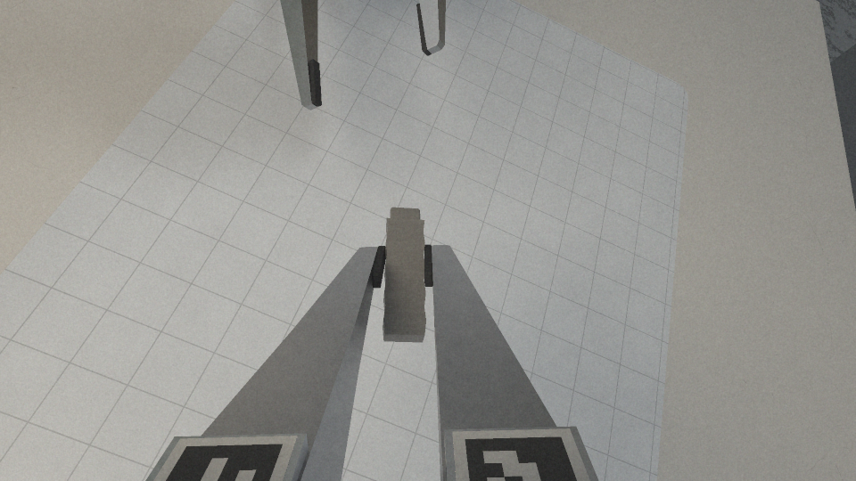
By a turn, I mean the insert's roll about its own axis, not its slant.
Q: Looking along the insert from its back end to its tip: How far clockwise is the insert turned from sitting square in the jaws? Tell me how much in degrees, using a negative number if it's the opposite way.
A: 7
